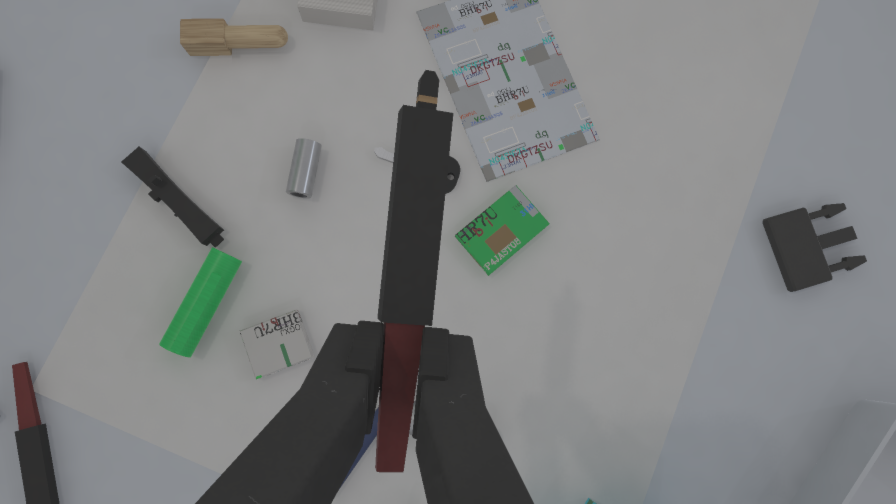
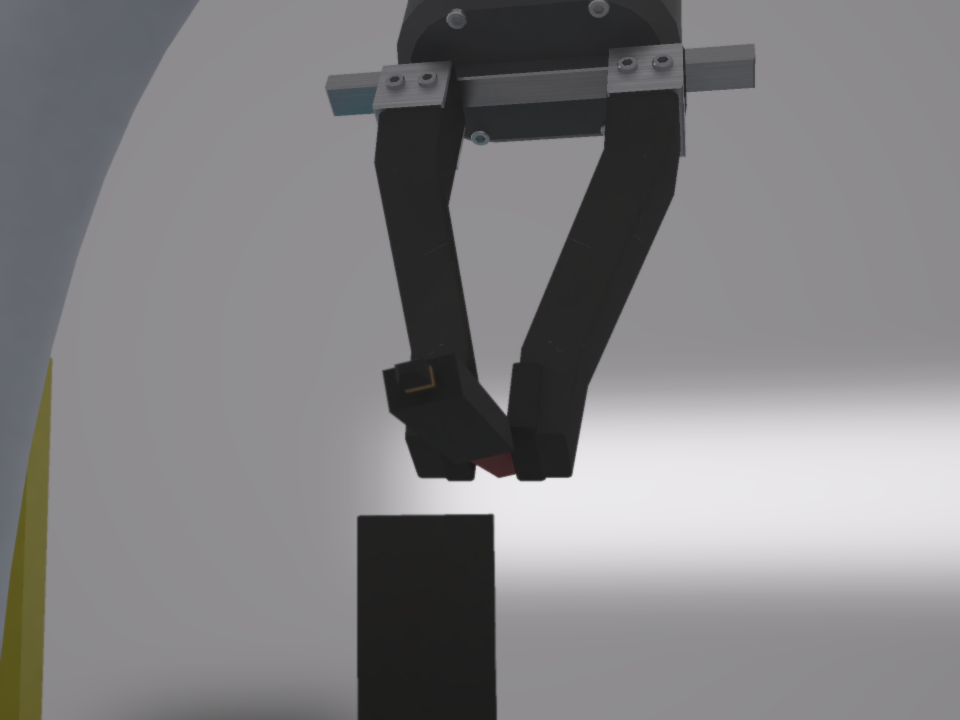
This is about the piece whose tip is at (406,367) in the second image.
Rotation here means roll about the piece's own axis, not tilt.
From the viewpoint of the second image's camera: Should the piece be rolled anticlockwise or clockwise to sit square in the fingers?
Clockwise

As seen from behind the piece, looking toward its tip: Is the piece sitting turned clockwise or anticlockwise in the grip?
Clockwise

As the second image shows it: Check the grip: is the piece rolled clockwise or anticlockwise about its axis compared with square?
Anticlockwise

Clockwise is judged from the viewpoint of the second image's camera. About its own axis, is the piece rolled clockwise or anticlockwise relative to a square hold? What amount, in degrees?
Anticlockwise, 12°
